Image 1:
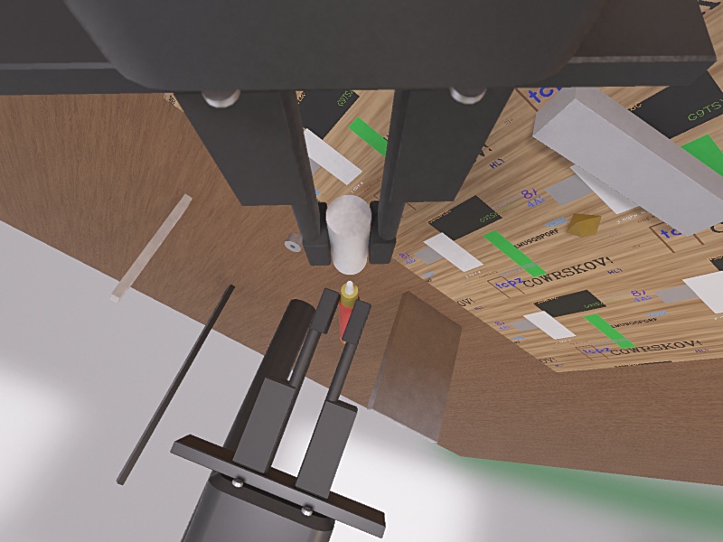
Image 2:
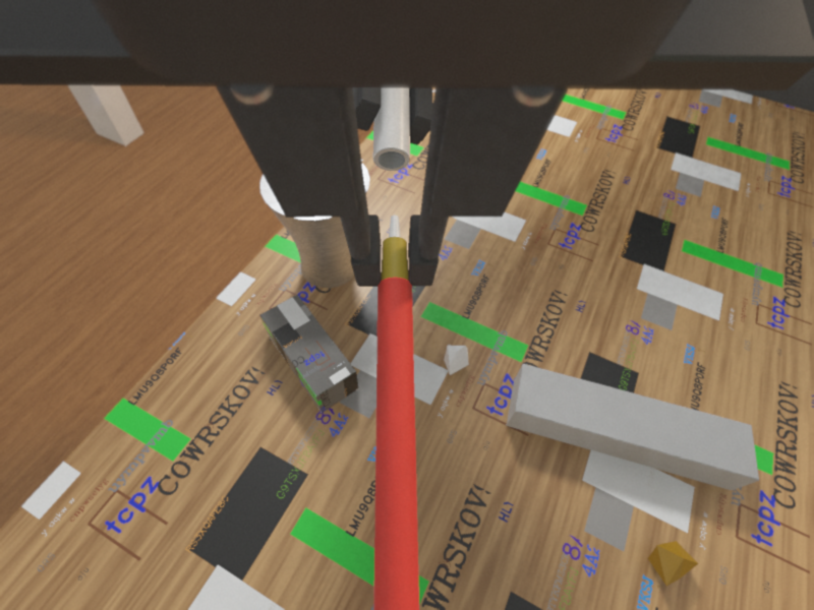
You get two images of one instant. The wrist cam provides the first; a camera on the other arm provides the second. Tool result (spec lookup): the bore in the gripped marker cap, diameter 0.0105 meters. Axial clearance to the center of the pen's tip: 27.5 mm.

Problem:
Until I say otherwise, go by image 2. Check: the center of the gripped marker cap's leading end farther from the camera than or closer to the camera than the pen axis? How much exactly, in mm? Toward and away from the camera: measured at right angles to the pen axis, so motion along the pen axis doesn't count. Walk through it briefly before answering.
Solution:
Image 2: leading end at (391, 160), pen at (394, 217)
Image 1: leading end at (349, 258), pen at (349, 283)
Let g be the gap along the axis, d the offset away from image 2's camera, and s the offset to the right in image 2
s ≈ -1.0 mm
In image 2 it looks 21.6 mm out along the axis: 0.82 g - 0.57 d = 21.6
In image 1 it looks 10.5 mm out along the axis: 0.31 g + 0.9 d - 0.29 s = 10.5
Solving: g = 27.6 mm, d = 1.8 mm
Answer: farther, 1.8 mm
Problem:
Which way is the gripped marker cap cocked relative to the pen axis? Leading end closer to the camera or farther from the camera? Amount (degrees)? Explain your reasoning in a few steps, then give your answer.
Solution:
Leading end at (391, 160)
30 mm back along its center line: (391, 98)
If it were straight, that would be at (391, 102)
The difference has a component of 4.7 px closer to the camera
At about 2.0 px/mm, that's 4.7 / 2.0 = 2.4 mm
Its rear end leans asin(2.4 / 30) = 5° that way, so its leading end points farther from the camera
Answer: farther, 5°
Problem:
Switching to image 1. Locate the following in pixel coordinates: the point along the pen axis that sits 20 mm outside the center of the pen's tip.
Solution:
(350, 269)
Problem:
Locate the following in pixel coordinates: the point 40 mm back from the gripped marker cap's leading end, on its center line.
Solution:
(348, 221)
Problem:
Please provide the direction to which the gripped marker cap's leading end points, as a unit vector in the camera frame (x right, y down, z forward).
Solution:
[-0.02, 0.27, 0.96]
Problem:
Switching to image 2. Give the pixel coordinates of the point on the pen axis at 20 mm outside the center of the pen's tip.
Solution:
(394, 172)
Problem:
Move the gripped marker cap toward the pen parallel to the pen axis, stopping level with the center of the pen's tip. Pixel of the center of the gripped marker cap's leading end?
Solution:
(391, 220)
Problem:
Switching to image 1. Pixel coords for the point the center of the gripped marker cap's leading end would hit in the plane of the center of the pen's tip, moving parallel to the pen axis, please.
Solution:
(349, 279)
